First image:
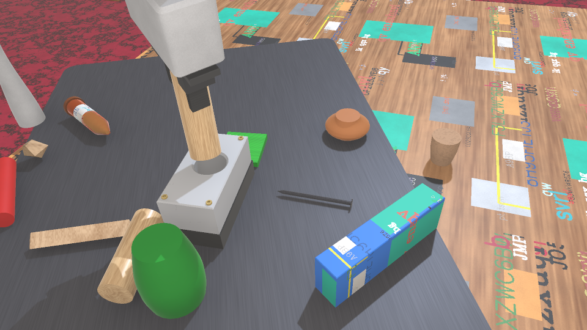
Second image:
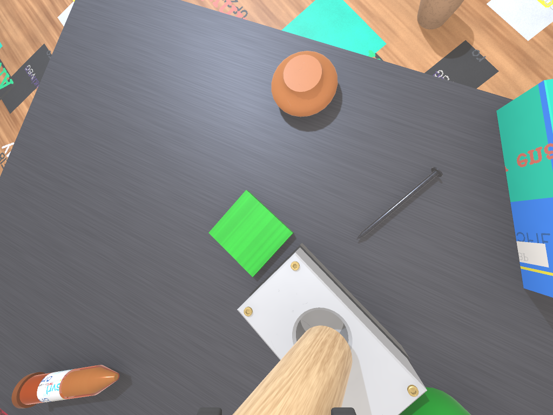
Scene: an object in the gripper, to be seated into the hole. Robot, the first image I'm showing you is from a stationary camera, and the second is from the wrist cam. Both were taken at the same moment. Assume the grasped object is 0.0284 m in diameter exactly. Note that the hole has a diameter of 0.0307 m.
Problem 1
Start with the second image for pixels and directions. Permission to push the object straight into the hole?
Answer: Not yet. Tilt the object's rear end 13 deg right and 4 deg away from the camera, pivoting on its leading end. Shift the object 1.4 mm left and 2.4 mm toward the camera. Then guide it straight in.
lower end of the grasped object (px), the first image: [205, 153]
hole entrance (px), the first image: [210, 162]
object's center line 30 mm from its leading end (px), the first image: [199, 123]
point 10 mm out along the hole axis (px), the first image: [208, 154]
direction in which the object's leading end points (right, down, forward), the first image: [0.10, 0.88, 0.47]
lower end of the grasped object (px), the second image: [324, 354]
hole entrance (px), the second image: [321, 337]
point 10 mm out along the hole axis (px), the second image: [321, 346]
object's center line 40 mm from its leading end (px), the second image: [302, 396]
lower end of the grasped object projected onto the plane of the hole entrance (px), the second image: [324, 342]
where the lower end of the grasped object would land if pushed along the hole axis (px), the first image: [208, 164]
